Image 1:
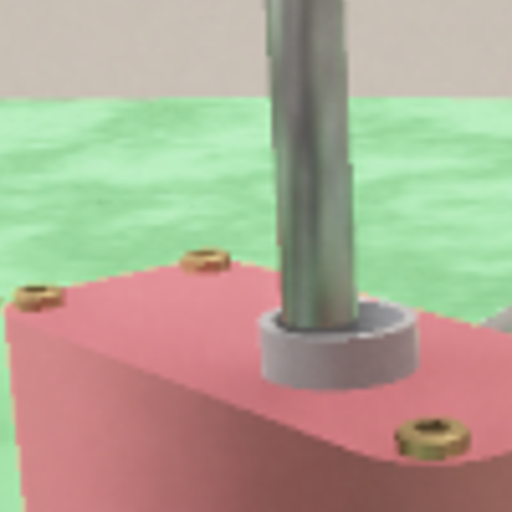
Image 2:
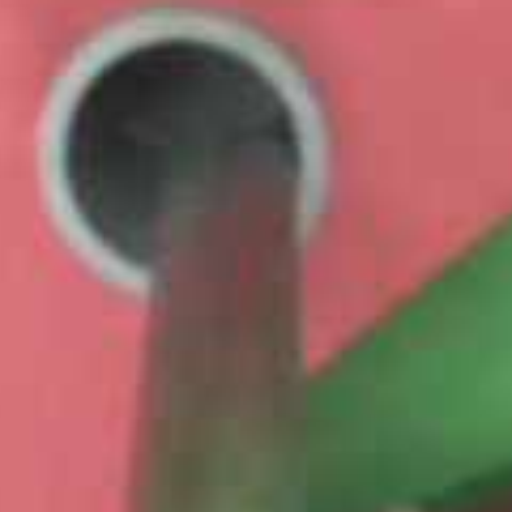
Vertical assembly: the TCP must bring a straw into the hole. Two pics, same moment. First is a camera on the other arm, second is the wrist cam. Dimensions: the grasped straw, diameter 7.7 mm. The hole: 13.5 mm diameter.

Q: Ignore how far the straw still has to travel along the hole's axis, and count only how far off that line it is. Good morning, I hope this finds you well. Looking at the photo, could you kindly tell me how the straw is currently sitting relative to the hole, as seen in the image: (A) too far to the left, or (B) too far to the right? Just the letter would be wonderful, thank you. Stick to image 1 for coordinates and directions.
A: A
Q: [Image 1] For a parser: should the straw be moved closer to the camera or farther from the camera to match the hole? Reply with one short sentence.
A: It should be moved farther from the camera.
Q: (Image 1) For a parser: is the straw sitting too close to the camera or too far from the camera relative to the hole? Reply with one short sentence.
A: It is too close to the camera.
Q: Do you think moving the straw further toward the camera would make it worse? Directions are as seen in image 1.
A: Yes
